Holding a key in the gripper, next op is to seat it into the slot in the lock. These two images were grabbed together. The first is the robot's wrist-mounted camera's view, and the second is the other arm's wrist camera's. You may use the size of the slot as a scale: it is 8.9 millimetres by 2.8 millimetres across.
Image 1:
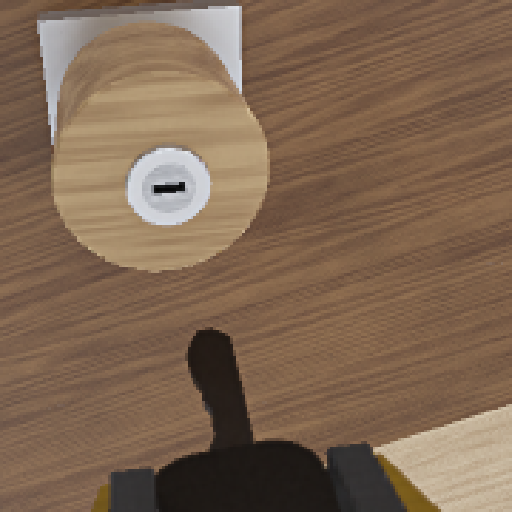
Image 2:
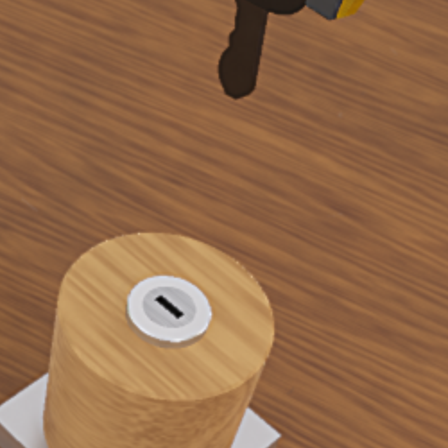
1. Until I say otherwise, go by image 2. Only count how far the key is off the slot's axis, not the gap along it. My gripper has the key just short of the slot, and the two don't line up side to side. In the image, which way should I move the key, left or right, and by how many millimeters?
Left, 2 mm

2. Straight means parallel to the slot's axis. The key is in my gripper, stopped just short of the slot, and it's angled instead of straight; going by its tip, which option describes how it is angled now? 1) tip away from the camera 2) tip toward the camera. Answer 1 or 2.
1

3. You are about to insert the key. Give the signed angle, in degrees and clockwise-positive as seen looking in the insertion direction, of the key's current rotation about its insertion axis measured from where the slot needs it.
-7°

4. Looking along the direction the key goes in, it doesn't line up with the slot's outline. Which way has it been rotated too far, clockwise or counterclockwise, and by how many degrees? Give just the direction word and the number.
counterclockwise 7

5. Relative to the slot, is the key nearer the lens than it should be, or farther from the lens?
Farther

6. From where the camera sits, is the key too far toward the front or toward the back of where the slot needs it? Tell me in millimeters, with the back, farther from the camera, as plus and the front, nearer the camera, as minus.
+3 mm

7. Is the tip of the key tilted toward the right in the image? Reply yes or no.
yes

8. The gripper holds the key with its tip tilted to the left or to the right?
The tip is tilted to the right.
